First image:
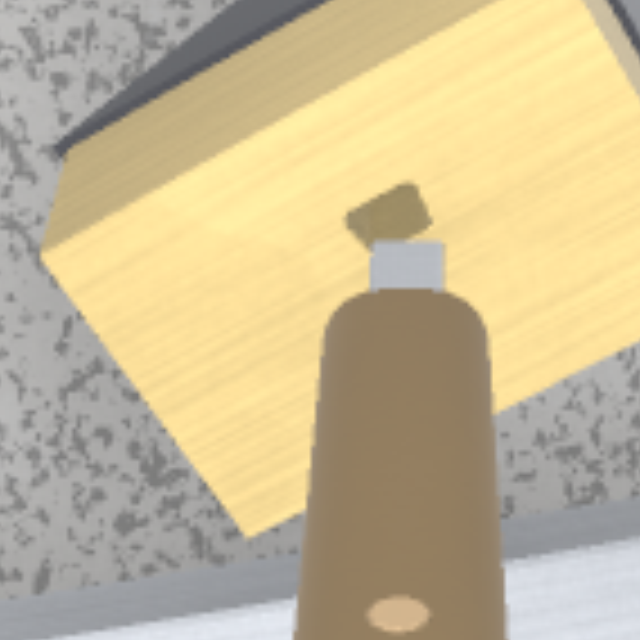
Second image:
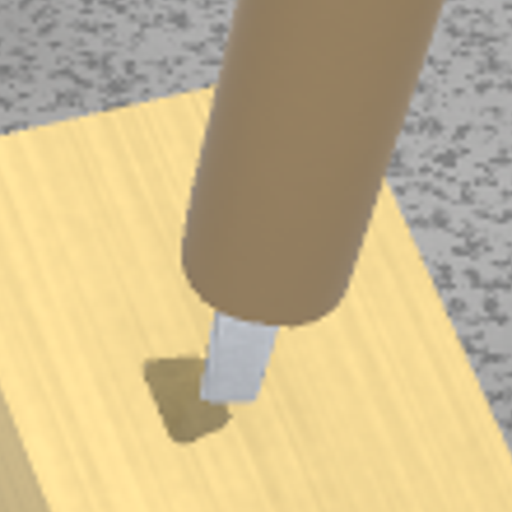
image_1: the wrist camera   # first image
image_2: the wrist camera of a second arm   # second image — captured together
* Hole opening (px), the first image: (390, 220)
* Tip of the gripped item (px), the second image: (232, 369)
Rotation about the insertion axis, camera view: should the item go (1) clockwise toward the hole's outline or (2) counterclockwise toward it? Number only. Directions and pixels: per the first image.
2
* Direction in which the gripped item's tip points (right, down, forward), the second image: [-0.19, 0.42, 0.89]
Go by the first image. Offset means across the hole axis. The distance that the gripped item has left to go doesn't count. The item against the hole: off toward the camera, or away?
away
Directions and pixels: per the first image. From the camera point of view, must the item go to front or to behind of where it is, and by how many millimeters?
To front, 2 mm
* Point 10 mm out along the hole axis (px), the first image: (393, 289)
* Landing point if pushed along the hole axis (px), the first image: (406, 247)
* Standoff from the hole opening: 2 mm
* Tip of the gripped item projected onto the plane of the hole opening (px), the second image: (225, 386)
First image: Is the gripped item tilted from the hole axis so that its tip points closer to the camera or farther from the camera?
Farther
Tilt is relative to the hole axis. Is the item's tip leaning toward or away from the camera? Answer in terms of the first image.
It's leaning away from the camera.
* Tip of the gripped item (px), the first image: (407, 261)
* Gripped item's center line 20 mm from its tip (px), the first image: (405, 390)
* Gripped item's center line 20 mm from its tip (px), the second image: (282, 194)
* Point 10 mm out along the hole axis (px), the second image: (224, 311)
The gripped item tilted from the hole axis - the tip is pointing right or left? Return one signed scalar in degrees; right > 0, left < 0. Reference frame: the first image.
+2
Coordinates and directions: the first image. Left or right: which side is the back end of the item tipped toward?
Left
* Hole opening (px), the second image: (188, 395)
